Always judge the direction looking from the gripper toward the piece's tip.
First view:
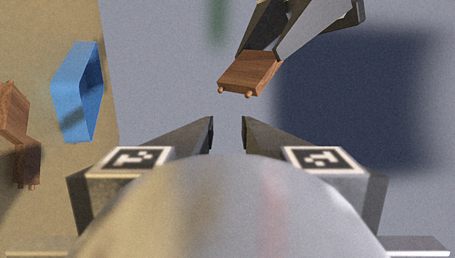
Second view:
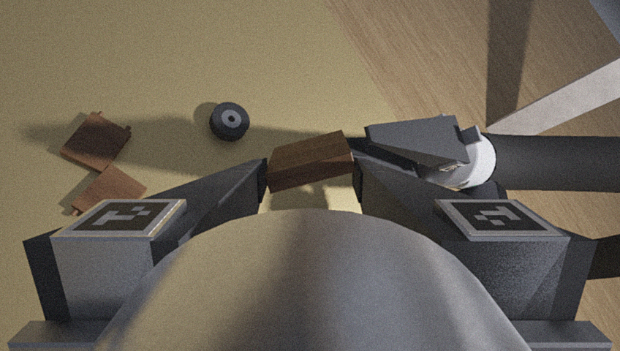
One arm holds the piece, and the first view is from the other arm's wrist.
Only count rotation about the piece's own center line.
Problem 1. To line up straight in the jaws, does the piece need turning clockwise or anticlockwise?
Clockwise
